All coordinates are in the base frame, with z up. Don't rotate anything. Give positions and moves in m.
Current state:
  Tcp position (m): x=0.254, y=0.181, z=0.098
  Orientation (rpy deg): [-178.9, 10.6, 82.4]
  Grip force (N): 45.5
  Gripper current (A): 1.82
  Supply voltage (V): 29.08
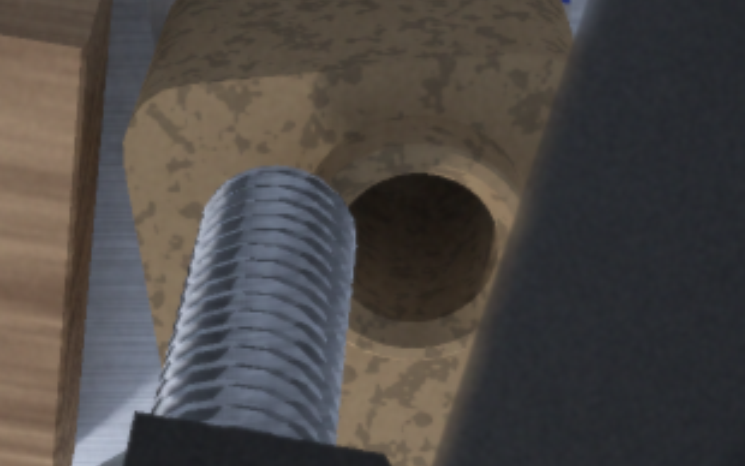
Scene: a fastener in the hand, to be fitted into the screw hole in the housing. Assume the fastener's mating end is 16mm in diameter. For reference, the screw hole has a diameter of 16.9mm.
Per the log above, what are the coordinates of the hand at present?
x=0.254, y=0.181, z=0.098
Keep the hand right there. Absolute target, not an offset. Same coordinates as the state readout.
x=0.254, y=0.181, z=0.098
